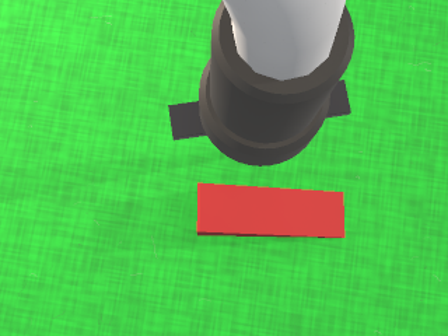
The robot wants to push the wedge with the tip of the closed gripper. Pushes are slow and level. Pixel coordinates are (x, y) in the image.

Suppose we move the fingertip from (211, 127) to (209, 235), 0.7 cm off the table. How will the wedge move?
It slides, and turns counterclockwise by about 40° (seen from above).
